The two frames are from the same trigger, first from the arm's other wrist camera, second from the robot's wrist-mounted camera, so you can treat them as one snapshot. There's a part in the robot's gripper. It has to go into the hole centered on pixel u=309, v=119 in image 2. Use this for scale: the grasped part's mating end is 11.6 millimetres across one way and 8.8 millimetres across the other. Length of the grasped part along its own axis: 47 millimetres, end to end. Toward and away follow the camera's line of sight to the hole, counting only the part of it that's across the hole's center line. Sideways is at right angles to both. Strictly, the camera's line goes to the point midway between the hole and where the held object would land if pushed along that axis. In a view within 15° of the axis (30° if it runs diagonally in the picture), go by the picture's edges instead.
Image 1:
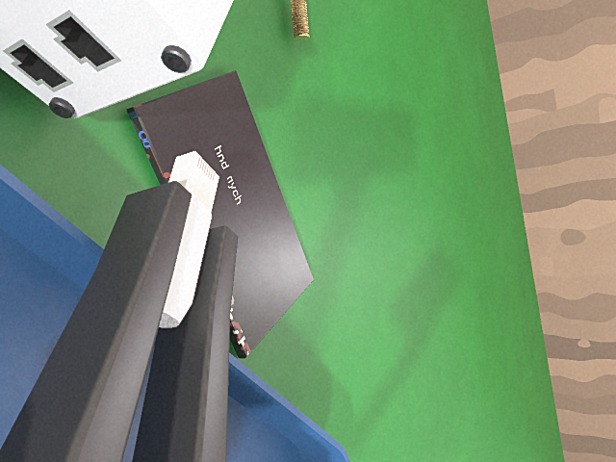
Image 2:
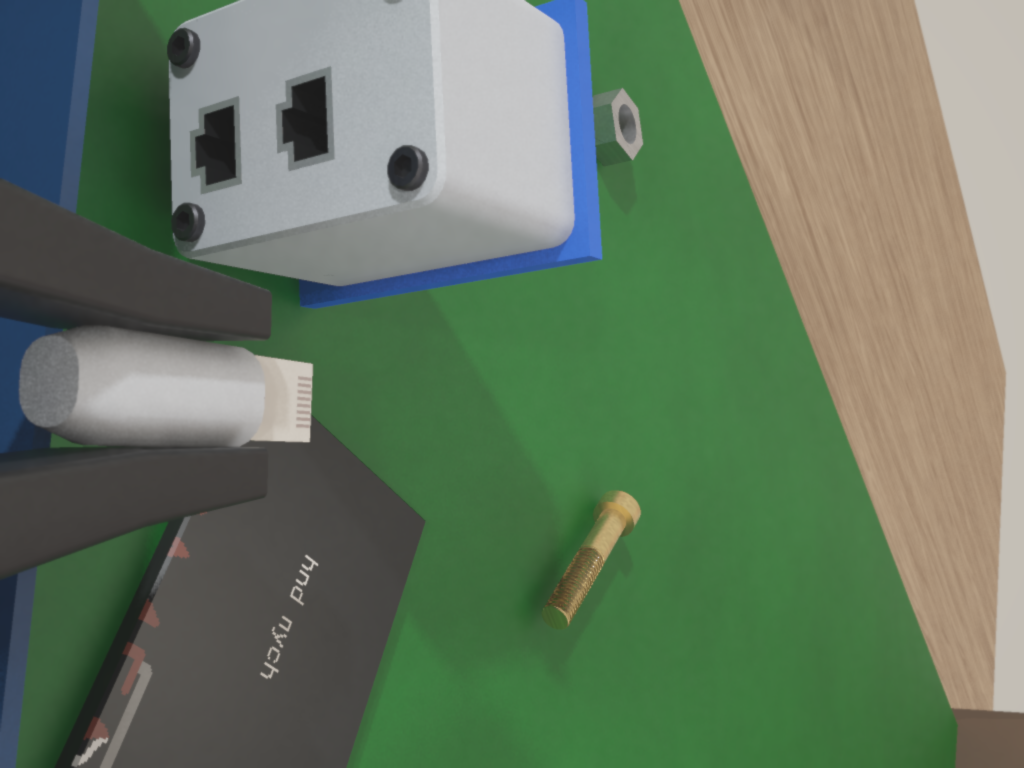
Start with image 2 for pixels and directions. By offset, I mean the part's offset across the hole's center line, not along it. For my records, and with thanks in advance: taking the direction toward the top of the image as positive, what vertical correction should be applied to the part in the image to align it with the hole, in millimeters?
+42.5 mm
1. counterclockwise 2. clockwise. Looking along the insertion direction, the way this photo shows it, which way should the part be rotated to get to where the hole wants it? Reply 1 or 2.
1
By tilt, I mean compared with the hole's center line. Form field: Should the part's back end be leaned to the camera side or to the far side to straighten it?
The back end should be leaned 9° to the far side.
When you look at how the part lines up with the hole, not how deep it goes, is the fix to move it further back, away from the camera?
Yes
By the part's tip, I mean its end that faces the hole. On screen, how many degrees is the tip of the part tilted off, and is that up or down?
3°, down
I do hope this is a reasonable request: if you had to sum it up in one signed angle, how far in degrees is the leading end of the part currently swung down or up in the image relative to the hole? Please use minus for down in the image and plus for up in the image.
-3°
